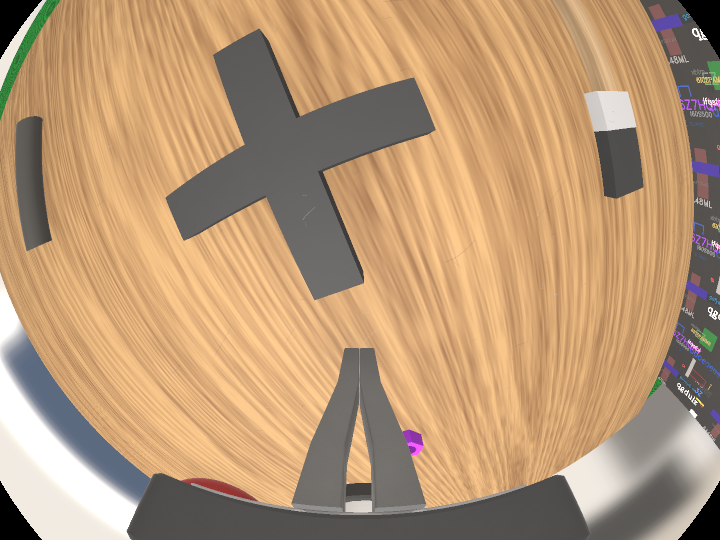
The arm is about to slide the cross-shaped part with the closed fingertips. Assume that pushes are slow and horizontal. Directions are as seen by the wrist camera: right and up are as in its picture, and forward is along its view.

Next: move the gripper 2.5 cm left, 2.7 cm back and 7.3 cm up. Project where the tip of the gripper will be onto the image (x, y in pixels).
(306, 228)

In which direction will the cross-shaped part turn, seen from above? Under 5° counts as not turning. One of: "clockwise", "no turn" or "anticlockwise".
no turn

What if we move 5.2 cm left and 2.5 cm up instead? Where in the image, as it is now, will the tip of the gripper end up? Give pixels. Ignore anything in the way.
(271, 316)
